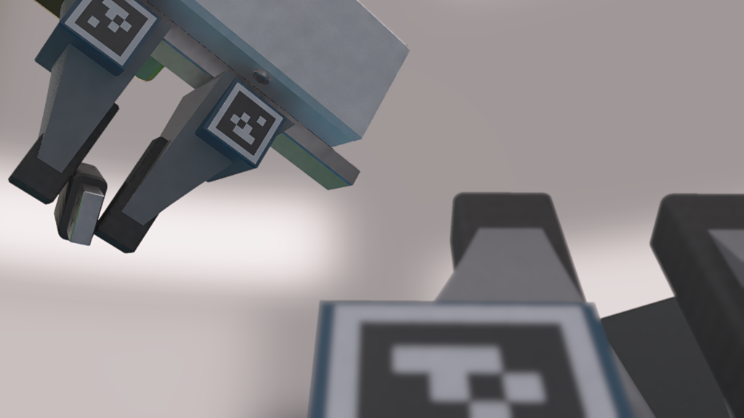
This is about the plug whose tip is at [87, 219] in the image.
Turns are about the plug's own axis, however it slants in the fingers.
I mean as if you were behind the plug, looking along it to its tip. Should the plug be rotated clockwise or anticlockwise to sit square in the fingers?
Anticlockwise
